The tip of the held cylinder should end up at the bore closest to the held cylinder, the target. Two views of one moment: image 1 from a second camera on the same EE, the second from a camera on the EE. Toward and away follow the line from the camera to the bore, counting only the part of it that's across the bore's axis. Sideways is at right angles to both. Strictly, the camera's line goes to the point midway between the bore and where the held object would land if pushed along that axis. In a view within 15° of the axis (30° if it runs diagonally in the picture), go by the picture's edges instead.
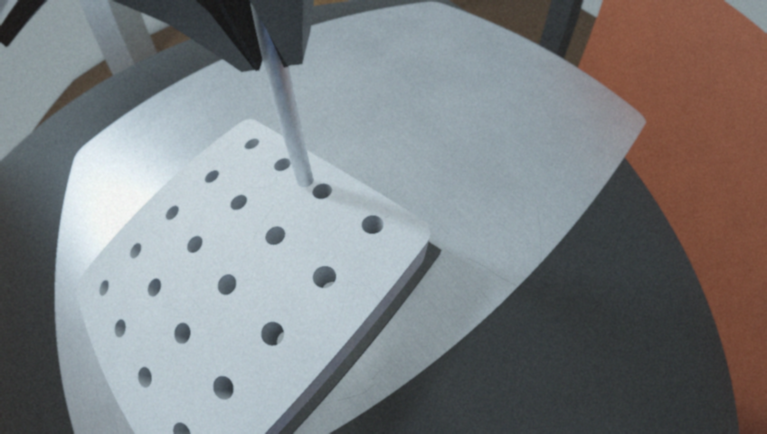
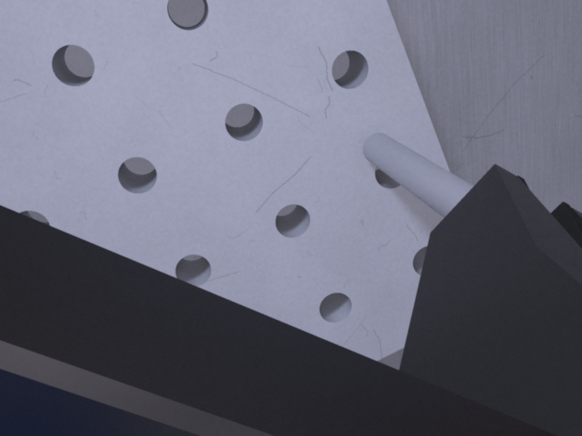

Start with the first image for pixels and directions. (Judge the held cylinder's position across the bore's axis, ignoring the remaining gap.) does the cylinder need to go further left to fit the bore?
no

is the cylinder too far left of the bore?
yes

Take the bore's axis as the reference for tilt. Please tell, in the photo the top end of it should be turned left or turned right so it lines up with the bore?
left

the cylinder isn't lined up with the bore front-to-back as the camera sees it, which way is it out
back, away from the camera

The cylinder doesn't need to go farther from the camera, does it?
No, it doesn't.

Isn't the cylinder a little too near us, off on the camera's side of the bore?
No
